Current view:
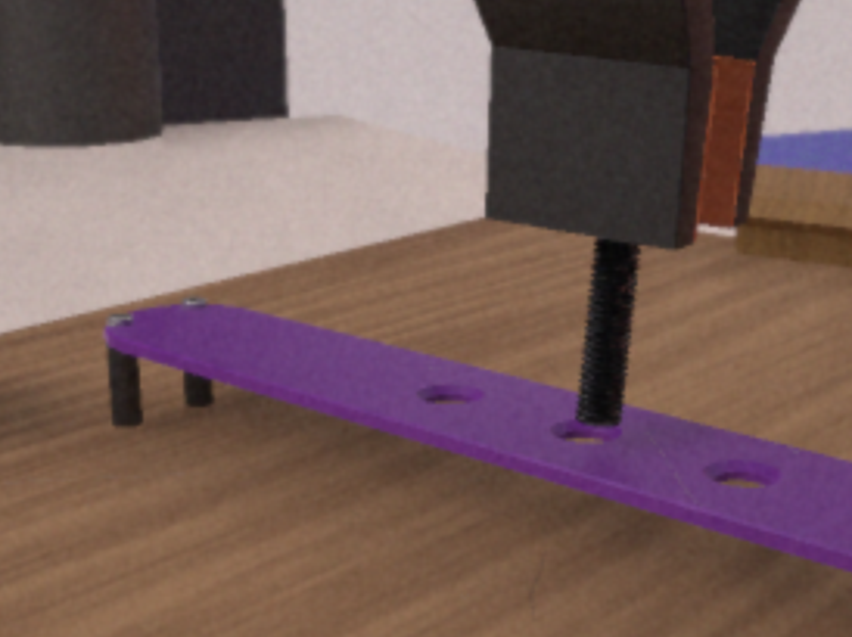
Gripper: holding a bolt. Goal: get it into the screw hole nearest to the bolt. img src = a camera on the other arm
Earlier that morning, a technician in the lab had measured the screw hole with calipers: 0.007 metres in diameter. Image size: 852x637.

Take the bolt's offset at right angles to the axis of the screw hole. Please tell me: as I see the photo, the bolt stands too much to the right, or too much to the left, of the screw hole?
Too much to the right

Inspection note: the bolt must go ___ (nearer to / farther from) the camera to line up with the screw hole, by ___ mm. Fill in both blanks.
Farther from, 5 mm

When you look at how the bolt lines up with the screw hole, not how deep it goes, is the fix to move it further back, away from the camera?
Yes

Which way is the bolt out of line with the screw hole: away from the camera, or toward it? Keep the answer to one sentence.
It is out of line toward the camera.

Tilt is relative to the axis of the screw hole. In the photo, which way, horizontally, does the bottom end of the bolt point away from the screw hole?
Left
